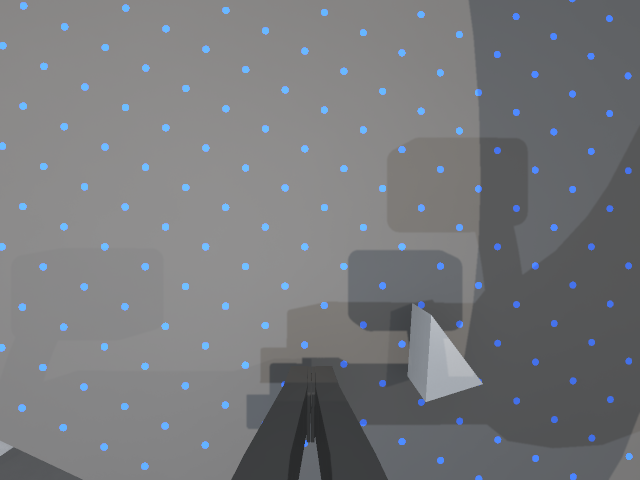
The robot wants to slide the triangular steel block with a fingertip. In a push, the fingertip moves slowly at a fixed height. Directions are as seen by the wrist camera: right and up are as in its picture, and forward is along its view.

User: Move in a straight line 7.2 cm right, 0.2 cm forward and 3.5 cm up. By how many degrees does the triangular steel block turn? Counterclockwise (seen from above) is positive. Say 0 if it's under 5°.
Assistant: -48
